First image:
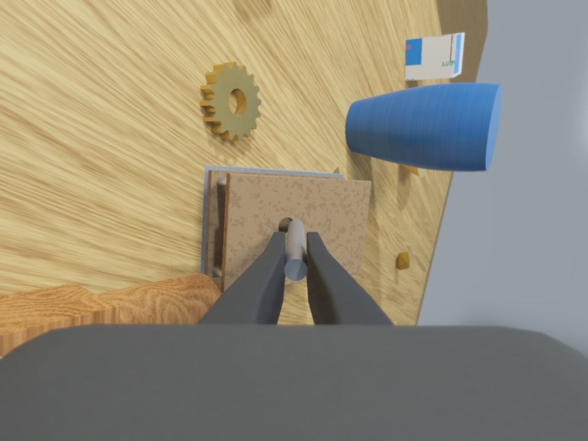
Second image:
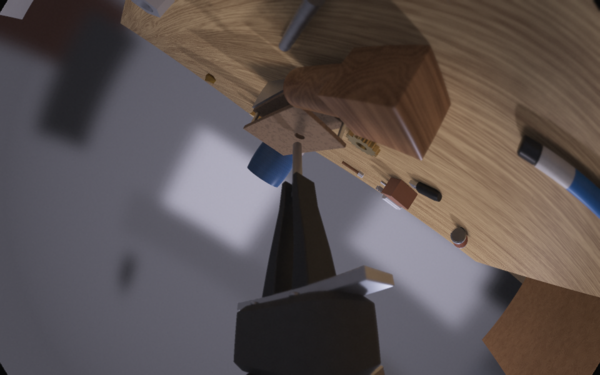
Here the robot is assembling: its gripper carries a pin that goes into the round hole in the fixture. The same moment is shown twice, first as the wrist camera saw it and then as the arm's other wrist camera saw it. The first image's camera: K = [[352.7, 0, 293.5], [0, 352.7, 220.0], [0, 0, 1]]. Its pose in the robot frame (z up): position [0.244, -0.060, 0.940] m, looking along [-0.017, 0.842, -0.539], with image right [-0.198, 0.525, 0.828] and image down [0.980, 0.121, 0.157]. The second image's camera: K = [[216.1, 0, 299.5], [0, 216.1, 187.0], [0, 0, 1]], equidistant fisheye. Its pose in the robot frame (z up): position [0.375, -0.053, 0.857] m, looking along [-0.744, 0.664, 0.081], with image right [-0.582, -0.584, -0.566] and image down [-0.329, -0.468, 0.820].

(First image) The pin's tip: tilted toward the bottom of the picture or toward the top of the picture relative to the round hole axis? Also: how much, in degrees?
up, 14°
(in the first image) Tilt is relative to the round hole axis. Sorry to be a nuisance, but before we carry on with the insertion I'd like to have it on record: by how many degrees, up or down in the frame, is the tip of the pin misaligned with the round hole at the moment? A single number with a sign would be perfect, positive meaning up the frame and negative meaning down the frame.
+14°
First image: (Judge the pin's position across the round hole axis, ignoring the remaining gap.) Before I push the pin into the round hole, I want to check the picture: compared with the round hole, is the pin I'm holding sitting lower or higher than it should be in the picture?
higher
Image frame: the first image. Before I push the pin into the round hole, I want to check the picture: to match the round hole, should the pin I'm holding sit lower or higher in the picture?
lower
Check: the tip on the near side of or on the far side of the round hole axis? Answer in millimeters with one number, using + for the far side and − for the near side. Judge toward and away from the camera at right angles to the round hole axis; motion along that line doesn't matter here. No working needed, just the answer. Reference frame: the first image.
-0.6
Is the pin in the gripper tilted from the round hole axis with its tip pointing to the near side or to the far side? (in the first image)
far side
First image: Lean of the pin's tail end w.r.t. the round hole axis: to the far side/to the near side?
near side
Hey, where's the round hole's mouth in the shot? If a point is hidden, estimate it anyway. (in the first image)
x=286, y=226
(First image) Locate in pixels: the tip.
x=296, y=227
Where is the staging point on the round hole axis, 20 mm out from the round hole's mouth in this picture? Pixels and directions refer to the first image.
x=308, y=234
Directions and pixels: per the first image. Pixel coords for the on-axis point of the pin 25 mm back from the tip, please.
x=295, y=241
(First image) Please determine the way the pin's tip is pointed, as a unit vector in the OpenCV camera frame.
[0.01, -0.23, 0.97]
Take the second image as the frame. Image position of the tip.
x=297, y=145
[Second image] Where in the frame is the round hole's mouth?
x=299, y=136
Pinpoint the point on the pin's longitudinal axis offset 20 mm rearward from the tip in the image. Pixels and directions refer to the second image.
x=297, y=159
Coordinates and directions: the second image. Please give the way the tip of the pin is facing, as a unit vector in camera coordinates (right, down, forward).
[-0.01, -0.75, 0.66]
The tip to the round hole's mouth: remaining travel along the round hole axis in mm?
9.2 mm
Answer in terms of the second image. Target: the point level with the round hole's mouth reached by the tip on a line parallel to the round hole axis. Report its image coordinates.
x=300, y=137
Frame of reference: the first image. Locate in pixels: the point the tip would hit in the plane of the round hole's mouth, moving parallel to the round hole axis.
x=286, y=223
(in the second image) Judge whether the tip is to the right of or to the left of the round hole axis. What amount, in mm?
right, 1.4 mm
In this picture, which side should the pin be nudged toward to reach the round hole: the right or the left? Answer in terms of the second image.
It should be nudged toward the left.
